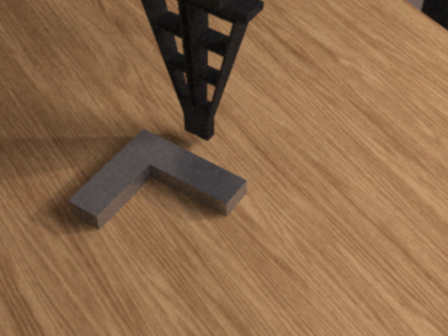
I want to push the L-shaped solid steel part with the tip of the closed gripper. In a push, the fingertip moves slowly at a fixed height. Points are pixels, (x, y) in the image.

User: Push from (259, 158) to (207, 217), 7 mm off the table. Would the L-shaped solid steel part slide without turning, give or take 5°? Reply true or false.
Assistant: false
